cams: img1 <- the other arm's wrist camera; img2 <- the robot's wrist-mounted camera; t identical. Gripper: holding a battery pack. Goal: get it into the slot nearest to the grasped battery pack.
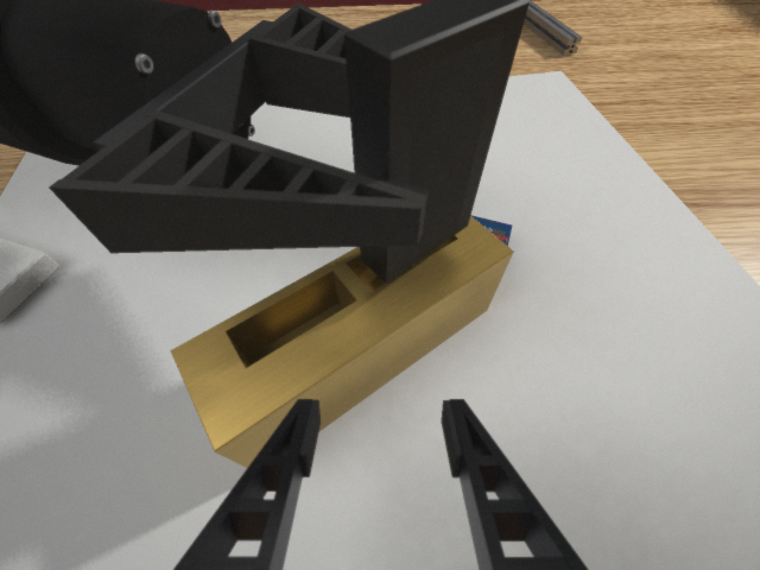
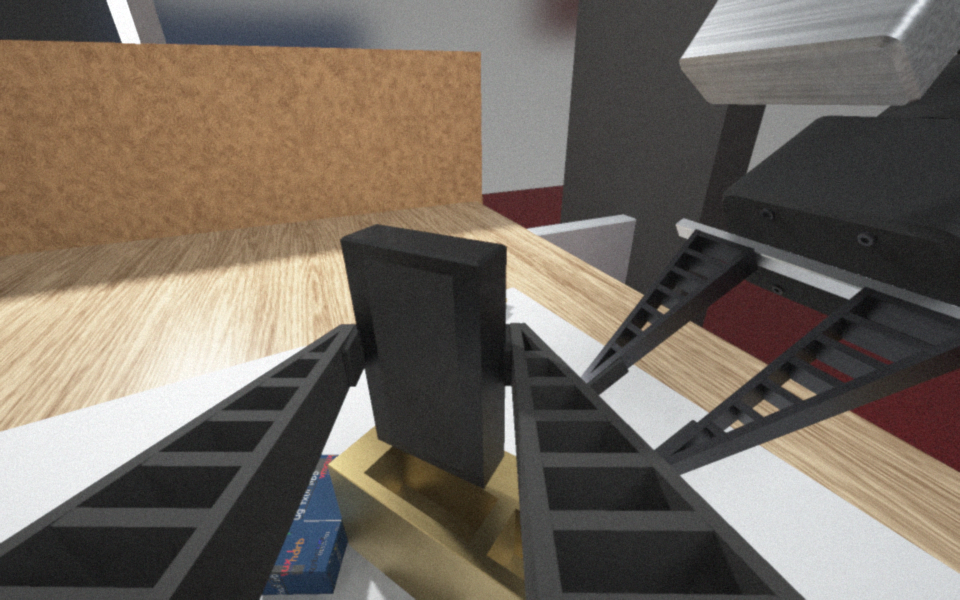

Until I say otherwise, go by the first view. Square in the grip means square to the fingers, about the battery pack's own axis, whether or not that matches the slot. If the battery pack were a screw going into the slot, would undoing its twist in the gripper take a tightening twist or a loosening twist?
It would take a loosening twist of 27.7 degrees.
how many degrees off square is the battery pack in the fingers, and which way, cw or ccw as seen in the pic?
27.7° cw
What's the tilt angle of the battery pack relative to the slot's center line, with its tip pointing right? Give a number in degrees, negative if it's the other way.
-0.4
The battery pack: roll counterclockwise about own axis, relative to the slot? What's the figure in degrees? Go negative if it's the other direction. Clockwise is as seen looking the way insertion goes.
4.5
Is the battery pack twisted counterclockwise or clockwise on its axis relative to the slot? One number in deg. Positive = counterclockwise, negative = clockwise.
4.5
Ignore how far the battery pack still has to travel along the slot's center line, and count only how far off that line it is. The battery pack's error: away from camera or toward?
Toward the camera.
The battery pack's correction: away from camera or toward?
Away from the camera.
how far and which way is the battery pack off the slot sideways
5.1 mm right
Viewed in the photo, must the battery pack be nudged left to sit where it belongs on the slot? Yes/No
Yes
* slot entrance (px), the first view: x=403, y=250
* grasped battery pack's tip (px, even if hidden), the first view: x=415, y=243
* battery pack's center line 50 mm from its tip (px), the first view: x=428, y=132
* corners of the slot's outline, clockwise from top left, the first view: x=345, y=263, x=431, y=214, x=458, y=238, x=370, y=292
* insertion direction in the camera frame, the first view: [0.01, 0.56, 0.83]
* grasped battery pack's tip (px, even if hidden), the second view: x=439, y=448
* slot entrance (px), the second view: x=428, y=485
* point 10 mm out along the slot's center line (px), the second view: x=426, y=466
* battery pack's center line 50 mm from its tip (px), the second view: x=428, y=333
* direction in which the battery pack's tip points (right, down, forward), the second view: [0.02, 0.89, 0.46]
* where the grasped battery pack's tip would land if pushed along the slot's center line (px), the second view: x=441, y=470
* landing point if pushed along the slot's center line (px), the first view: x=414, y=261
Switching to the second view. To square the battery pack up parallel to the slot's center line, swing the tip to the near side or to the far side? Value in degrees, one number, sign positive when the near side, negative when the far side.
-0.4
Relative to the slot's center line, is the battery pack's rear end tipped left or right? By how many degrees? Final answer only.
left, 0.4°
